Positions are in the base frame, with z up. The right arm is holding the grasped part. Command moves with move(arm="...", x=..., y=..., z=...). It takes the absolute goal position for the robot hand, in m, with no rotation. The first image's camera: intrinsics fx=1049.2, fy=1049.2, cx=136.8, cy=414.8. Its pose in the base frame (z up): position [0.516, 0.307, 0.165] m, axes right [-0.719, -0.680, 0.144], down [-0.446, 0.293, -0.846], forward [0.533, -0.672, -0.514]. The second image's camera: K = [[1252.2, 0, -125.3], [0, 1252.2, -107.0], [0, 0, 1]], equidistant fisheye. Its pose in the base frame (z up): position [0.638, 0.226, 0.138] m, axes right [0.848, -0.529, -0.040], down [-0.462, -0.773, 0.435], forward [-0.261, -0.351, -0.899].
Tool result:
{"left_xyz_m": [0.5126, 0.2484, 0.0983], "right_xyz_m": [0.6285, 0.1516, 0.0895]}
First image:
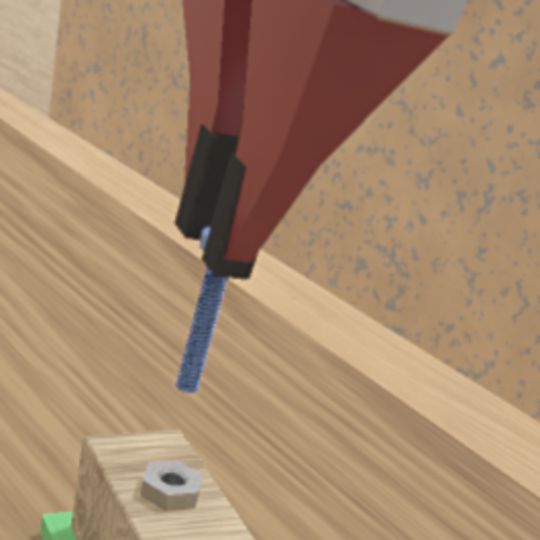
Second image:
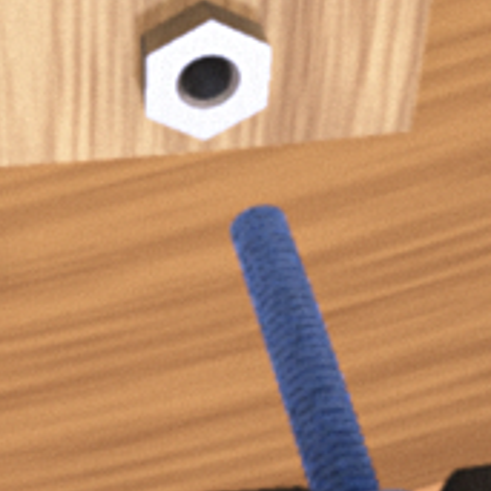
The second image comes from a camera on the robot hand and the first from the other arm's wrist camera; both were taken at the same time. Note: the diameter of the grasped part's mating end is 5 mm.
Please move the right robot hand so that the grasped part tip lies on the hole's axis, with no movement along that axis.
move(arm="right", x=0.6280, y=0.1507, z=0.0895)
